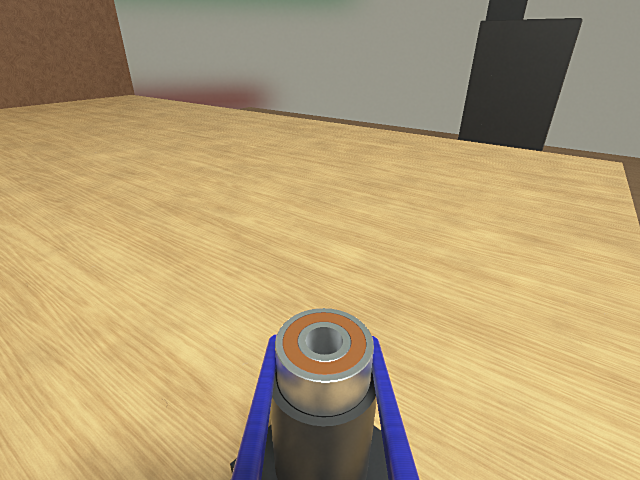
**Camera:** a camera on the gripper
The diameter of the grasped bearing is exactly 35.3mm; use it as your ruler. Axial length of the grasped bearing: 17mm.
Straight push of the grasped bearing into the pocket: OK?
Yes. It's lined up and straight, so guide it straight in.
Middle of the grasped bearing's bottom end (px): (323, 372)
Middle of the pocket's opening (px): (323, 373)
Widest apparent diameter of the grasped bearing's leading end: 93 px
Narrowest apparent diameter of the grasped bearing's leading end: 77 px
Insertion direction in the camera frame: [-0.01, 0.89, 0.47]
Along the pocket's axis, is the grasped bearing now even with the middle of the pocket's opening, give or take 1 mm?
Yes
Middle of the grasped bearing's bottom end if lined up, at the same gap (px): (323, 372)
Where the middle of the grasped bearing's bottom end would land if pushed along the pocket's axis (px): (323, 373)
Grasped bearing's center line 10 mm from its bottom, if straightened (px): (324, 354)
